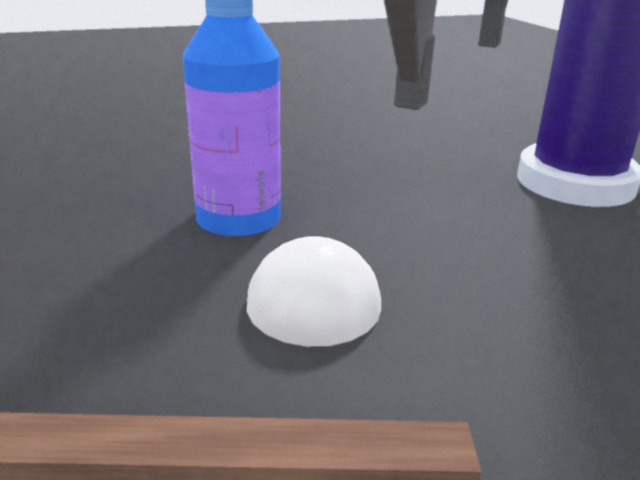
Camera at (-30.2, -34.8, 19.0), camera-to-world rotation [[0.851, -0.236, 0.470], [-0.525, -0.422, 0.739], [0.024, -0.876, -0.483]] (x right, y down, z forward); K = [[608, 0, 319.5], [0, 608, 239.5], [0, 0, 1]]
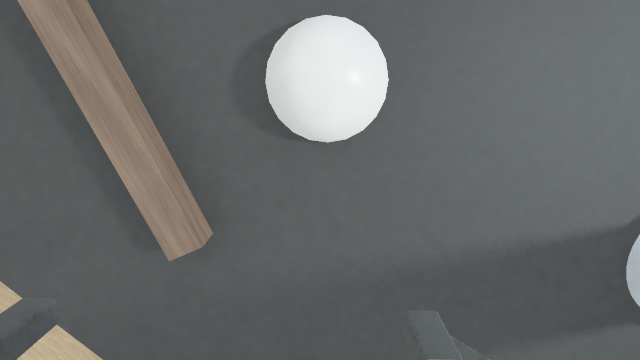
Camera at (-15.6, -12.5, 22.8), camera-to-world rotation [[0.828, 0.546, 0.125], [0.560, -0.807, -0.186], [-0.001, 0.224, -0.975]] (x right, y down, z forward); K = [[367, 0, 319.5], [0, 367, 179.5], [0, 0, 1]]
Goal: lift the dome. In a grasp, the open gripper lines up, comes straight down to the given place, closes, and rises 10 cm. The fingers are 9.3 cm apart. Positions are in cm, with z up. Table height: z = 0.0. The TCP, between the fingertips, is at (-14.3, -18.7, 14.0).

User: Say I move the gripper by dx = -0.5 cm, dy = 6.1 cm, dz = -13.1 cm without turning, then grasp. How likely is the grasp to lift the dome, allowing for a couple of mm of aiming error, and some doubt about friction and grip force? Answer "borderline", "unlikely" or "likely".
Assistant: borderline

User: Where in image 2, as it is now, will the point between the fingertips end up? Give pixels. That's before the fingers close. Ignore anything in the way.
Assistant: (330, 104)

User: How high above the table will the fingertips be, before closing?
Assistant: 0.9 cm
